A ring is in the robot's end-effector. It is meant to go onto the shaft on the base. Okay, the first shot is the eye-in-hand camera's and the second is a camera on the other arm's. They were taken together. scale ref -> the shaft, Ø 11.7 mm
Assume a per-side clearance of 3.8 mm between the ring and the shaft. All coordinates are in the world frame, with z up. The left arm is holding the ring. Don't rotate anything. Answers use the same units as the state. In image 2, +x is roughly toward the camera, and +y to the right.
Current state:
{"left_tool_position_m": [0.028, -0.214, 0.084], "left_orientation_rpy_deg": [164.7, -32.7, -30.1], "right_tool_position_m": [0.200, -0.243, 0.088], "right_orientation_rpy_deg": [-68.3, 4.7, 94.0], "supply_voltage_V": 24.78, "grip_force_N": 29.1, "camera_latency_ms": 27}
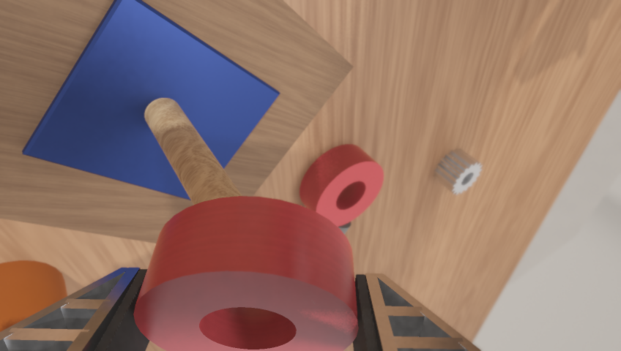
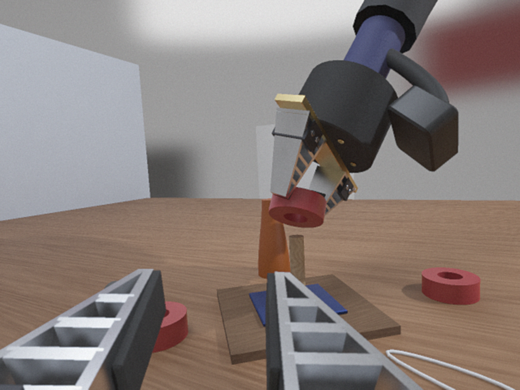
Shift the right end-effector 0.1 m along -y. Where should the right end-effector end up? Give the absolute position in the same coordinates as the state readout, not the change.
[0.200, -0.343, 0.088]
